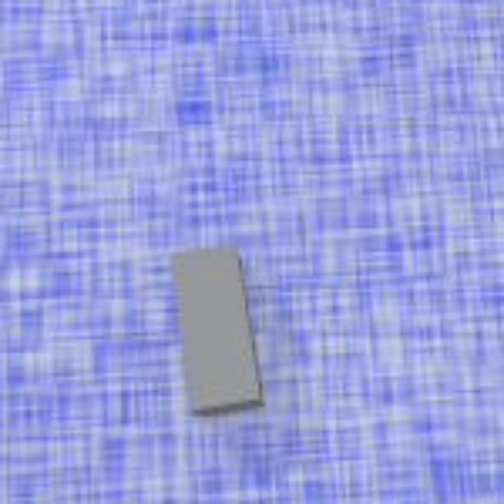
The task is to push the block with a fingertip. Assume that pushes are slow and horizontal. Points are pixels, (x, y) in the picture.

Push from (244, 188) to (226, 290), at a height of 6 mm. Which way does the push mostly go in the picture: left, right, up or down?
down

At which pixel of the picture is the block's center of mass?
(217, 331)

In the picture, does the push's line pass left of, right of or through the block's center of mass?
Through it

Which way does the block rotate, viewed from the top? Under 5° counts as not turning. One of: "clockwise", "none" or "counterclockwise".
none
